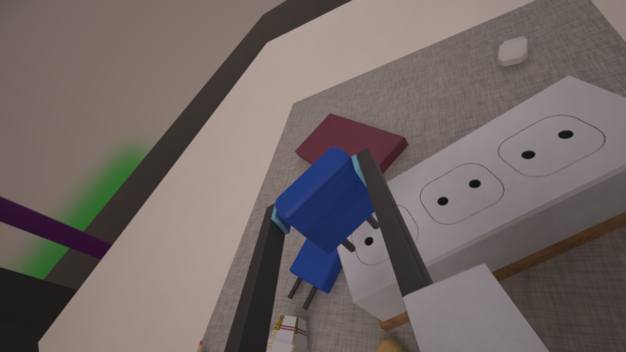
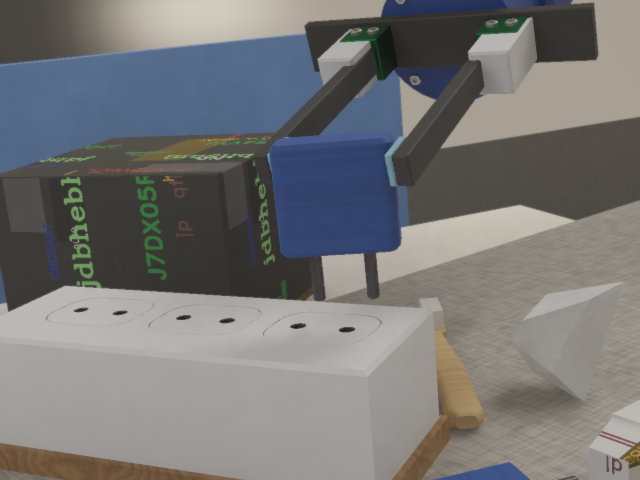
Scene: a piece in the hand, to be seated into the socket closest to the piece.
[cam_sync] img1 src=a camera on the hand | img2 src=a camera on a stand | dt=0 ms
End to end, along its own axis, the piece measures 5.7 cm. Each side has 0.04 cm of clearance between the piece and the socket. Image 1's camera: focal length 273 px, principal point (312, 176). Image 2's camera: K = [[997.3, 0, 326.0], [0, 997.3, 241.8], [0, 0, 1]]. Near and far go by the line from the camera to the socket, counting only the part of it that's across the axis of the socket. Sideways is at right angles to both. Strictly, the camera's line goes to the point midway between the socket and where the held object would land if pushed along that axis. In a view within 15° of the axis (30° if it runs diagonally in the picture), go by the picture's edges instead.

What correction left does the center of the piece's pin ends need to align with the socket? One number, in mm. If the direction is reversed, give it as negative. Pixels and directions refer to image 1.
-9.4
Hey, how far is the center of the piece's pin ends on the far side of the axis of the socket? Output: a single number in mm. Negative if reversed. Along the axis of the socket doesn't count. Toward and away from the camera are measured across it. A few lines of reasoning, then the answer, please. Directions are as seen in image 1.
Image 1: leading end at (364, 237), socket at (382, 233)
Image 2: leading end at (346, 298), socket at (322, 327)
Let g be the gap along the axis, d the offset away from image 1's camera, and s the offset to the right in image 1
s ≈ -9.4 mm
In image 1 it looks 4.6 mm out along the axis: 0.56 g + 0.83 d + 0.04 s = 4.6
In image 2 it looks 9.4 mm out along the axis: 0.94 g - 0.32 d + 0.06 s = 9.4
Solving: g = 10.3 mm, d = -0.9 mm
Answer: -0.9
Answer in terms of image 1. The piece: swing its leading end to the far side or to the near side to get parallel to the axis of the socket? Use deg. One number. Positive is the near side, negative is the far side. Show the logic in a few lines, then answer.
If it were straight, the piece would be seen about 36° from end-on
It's seen about 38° from end-on
Its upper end leans 38 - 36 = 2° to the far side, so its leading end points to the near side
Answer: -2
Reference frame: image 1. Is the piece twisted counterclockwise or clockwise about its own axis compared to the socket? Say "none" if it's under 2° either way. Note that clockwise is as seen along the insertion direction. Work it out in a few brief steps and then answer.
Across its leading end, its midline runs from (350, 251) to (379, 224)
Matched to the socket, that would run from (347, 247) to (382, 228)
So it's rolled about 18° counterclockwise
Answer: counterclockwise
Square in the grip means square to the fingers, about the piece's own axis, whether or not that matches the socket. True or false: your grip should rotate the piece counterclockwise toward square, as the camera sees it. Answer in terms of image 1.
False
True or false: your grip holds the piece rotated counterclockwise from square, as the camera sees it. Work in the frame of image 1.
True
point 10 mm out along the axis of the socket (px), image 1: (375, 226)
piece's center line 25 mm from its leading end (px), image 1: (343, 215)
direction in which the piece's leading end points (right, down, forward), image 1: [0.56, 0.60, 0.58]
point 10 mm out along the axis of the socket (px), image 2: (319, 300)
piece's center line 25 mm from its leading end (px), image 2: (340, 230)
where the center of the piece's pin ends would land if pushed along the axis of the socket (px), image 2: (349, 326)
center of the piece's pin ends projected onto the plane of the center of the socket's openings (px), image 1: (372, 245)
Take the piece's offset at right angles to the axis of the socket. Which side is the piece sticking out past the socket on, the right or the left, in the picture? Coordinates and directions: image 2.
right
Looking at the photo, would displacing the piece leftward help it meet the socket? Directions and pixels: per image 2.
Yes
